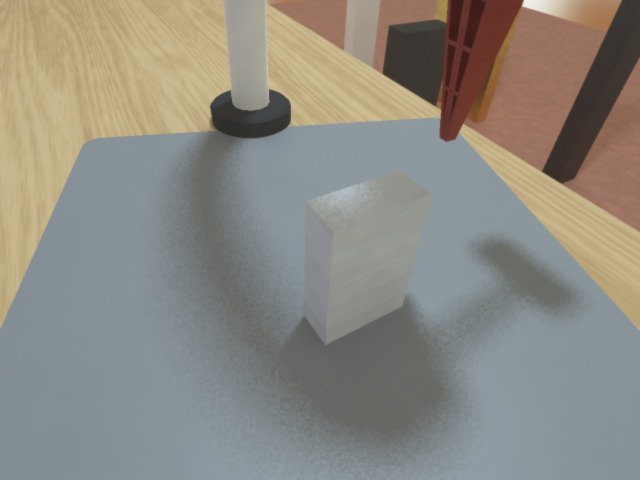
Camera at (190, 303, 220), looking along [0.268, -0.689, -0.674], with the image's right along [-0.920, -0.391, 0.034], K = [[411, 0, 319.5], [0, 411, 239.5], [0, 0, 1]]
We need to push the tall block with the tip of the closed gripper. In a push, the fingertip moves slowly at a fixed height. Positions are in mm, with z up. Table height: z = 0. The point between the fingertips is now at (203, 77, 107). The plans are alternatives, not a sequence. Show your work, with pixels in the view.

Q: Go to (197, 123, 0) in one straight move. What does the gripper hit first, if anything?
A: Path of the gripper's tip: (447, 138) to (404, 315)
Height above the table: 107 mm to 0 mm
After 73 mm, a finger hits the tall block at (432, 194).
Answer: The tall block

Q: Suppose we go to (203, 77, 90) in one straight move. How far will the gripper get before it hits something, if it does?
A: Path of the gripper's tip: (447, 138) to (440, 162)
Height above the table: 107 mm to 90 mm
Nothing is in the way.
Answer: All the way

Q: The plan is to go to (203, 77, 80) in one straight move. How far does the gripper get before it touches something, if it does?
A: Path of the gripper's tip: (447, 138) to (436, 177)
Height above the table: 107 mm to 80 mm
Nothing is in the way.
Answer: All the way

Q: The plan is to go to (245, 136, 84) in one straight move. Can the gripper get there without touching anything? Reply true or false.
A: Path of the gripper's tip: (447, 138) to (339, 206)
Height above the table: 107 mm to 84 mm
After 44 mm, a finger hits the tall block at (383, 182).
Answer: false

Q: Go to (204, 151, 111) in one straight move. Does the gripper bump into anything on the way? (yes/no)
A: Path of the gripper's tip: (447, 138) to (416, 202)
Height above the table: 107 mm to 111 mm
Nothing is in the way.
Answer: no
